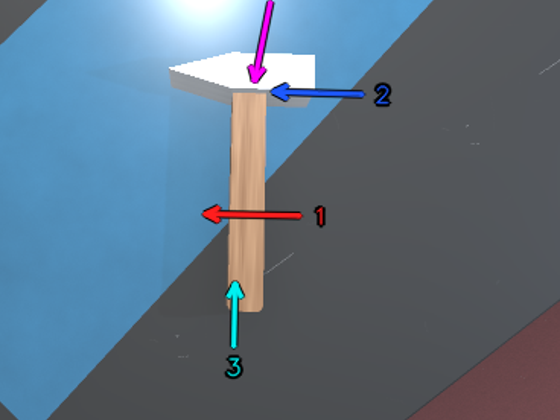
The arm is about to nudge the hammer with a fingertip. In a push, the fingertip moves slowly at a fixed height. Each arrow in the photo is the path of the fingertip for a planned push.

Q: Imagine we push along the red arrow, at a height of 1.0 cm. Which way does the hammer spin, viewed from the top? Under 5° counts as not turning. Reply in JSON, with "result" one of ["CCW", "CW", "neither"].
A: {"result": "CW"}
